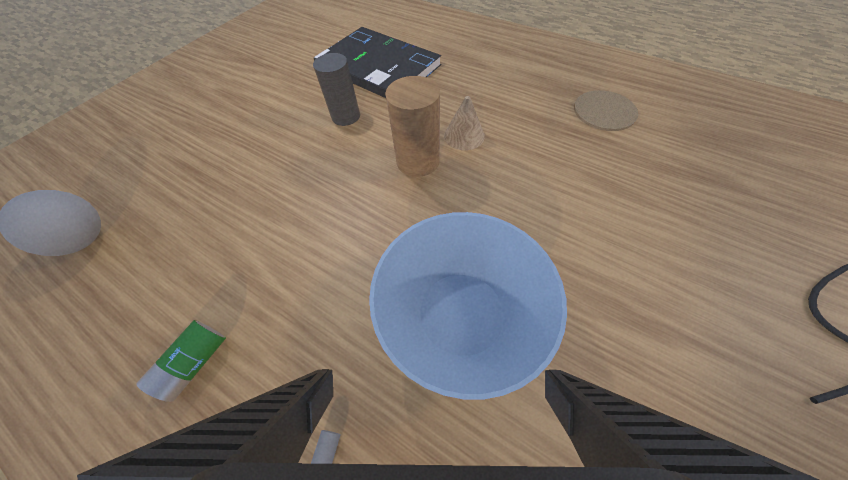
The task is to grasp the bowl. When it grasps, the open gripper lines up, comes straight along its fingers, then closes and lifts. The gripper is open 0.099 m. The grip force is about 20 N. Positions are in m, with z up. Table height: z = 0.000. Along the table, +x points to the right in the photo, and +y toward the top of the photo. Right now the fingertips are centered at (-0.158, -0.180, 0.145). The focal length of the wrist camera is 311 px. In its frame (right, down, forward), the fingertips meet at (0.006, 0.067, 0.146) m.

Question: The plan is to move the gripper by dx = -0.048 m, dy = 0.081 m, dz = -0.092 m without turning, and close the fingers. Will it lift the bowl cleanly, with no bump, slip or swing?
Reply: No.

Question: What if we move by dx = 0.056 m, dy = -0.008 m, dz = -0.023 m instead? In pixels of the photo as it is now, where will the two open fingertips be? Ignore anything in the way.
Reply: (450, 404) and (646, 405)

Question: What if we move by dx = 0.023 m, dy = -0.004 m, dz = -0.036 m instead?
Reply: (391, 398) and (569, 399)

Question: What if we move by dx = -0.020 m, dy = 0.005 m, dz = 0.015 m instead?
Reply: (280, 365) and (504, 366)

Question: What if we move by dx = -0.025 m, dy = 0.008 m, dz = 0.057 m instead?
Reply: (213, 337) and (512, 336)

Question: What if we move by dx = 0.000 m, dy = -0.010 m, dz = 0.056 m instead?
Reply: (274, 398) and (608, 399)

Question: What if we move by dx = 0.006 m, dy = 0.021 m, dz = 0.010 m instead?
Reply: (346, 332) and (555, 331)

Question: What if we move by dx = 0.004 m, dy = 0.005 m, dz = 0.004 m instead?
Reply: (341, 370) and (554, 370)

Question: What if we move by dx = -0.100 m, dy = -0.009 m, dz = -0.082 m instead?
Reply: (224, 410) and (364, 411)
